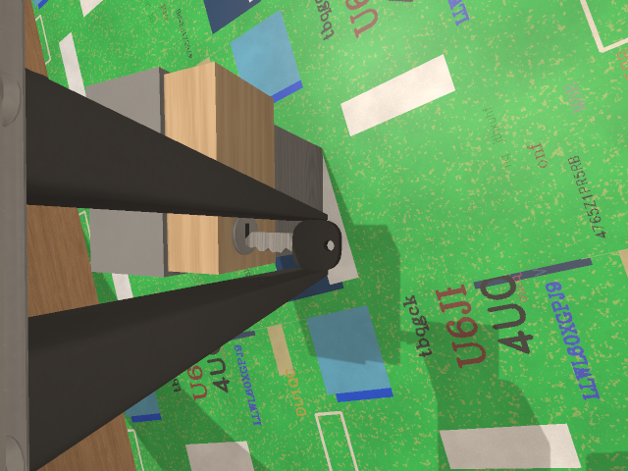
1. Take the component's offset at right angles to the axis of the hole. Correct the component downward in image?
No
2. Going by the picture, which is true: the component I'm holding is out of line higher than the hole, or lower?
lower
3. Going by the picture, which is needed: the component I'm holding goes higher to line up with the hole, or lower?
higher
